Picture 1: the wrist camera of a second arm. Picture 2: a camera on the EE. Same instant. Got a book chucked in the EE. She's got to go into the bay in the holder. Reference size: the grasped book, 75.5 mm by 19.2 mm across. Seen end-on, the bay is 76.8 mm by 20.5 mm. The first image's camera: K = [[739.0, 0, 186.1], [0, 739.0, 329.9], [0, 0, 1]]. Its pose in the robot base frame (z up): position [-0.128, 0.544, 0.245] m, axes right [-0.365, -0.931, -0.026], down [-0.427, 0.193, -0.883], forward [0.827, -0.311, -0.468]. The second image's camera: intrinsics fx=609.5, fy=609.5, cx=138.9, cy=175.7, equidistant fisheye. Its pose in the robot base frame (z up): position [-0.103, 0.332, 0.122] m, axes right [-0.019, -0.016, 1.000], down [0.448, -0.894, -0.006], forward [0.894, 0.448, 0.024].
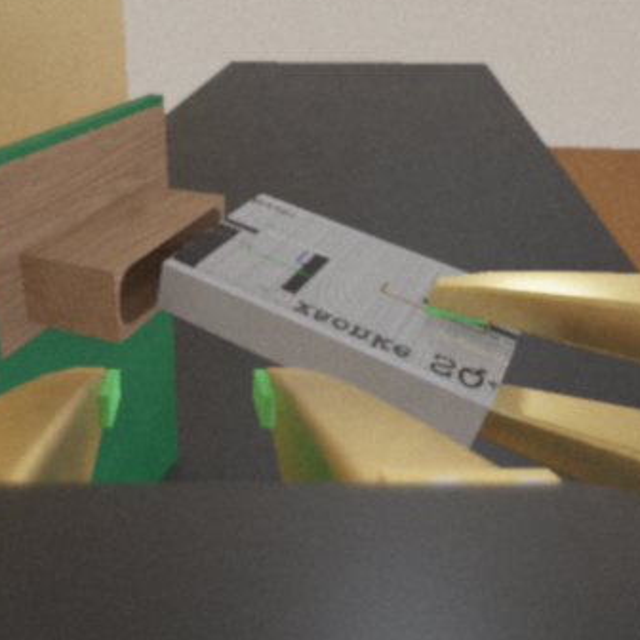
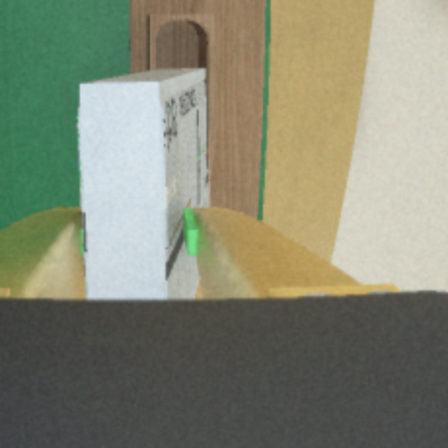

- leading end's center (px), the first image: (214, 245)
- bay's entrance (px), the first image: (177, 262)
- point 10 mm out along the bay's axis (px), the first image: (202, 266)
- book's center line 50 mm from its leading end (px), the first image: (338, 297)
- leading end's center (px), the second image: (184, 165)
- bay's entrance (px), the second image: (181, 117)
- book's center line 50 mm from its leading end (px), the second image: (164, 194)
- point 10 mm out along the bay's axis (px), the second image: (183, 121)
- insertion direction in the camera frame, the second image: [-0.02, -0.26, 0.97]
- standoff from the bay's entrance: 6.0 mm
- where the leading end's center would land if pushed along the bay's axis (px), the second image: (183, 161)
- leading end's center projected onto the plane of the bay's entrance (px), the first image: (199, 242)
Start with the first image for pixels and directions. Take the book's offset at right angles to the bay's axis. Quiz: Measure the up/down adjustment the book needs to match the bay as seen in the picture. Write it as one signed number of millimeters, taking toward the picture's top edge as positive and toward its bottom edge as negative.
-8.3 mm
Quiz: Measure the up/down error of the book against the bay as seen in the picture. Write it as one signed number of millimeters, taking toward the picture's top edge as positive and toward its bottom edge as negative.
+8.3 mm
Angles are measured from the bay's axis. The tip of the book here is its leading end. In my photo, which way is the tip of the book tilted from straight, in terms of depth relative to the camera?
Toward the camera
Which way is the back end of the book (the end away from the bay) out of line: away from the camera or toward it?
Away from the camera
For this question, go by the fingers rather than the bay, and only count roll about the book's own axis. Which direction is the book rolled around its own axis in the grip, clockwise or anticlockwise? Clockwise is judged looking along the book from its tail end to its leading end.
anticlockwise
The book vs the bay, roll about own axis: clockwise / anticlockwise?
anticlockwise
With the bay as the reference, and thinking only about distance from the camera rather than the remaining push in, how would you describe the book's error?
Further from the camera than the target
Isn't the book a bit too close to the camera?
No
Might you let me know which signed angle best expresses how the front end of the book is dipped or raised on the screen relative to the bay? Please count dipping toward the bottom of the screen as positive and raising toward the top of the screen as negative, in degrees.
-13°
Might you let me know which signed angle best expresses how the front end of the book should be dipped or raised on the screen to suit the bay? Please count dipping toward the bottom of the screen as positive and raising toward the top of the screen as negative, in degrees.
+13°
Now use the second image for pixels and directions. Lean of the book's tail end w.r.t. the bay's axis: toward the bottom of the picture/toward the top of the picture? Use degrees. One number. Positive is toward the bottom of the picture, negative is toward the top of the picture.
-3
